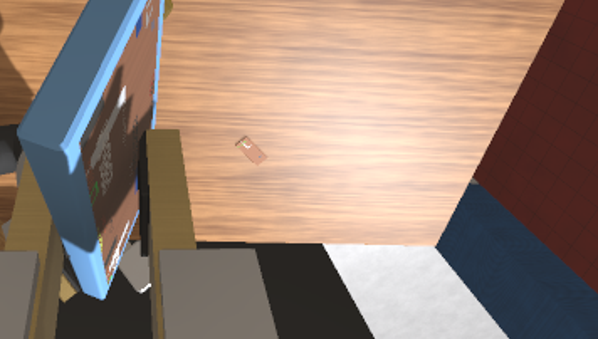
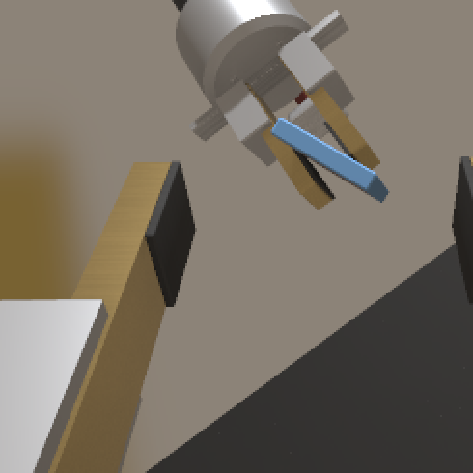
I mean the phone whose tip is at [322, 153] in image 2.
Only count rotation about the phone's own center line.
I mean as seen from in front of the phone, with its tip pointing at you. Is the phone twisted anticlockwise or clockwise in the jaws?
anticlockwise

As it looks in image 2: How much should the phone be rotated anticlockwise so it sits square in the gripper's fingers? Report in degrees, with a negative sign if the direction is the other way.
-22
